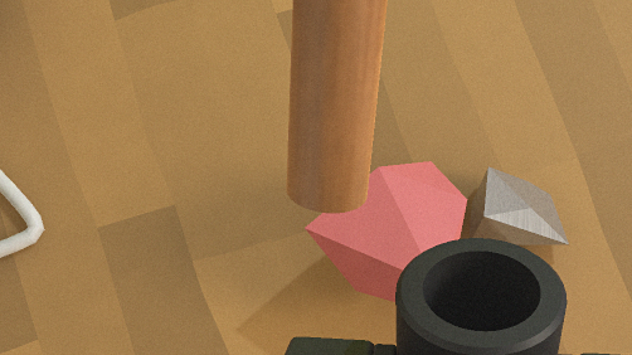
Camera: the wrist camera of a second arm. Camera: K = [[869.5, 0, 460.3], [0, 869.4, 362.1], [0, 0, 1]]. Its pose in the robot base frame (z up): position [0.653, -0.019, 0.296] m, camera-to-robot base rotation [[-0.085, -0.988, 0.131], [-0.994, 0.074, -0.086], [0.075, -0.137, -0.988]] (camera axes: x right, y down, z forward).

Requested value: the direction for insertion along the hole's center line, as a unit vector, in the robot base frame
[-0.57, 0.03, -0.82]
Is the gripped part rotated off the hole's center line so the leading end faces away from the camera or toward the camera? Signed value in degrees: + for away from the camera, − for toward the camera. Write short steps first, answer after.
Leading end at [327, 191]
10 mm back along its center line: [335, 67]
If it were straight, that would be at [317, 73]
The difference has a component of 7.4 px away from the camera
At about 7.3 px/mm, that's 7.4 / 7.3 = 1.0 mm
Its rear end leans asin(1.0 / 10) = 6° that way, so its leading end points toward the camera
Answer: -6
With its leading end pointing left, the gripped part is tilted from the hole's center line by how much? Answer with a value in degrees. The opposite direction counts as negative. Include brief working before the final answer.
Leading end at [327, 191]
10 mm back along its center line: [335, 67]
If it were straight, that would be at [317, 73]
The difference has a component of 17.7 px right
At about 14.39 px/mm, that's 17.7 / 14.39 = 1.2 mm
Its rear end leans asin(1.2 / 10) = 7° that way, so its leading end points left
Answer: 7
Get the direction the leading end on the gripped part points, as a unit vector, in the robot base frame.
[-0.64, 0.16, -0.75]
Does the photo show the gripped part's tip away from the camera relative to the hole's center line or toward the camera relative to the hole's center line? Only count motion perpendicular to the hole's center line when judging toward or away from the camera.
Away
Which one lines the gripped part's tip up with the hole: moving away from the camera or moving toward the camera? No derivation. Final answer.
Toward
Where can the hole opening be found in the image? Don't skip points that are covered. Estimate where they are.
[481, 289]
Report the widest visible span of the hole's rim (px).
118
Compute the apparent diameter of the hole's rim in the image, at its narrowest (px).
80
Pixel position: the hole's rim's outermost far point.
[477, 250]
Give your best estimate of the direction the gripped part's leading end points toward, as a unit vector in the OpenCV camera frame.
[-0.16, 0.74, 0.65]
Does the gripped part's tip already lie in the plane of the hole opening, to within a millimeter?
Yes
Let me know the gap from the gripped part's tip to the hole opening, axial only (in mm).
0.6
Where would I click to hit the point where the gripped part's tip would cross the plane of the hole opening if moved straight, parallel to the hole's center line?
[327, 198]
